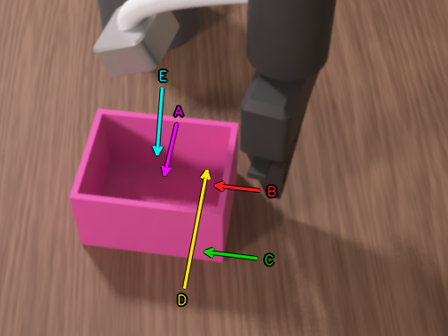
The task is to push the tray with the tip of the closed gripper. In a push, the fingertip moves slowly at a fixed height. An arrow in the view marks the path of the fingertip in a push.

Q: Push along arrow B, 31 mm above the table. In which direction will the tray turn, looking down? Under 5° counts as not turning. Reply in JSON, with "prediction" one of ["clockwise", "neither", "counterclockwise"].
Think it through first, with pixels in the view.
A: The push goes from (259, 190) to (215, 185).
In the view, it goes mostly left.
The center of mass is at (159, 188). Projected to the push's height, it's at (158, 180).
The push's line passes through the center of mass.
Pushing left, through the center of mass, slides it with almost no turn.
Answer: {"prediction": "neither"}
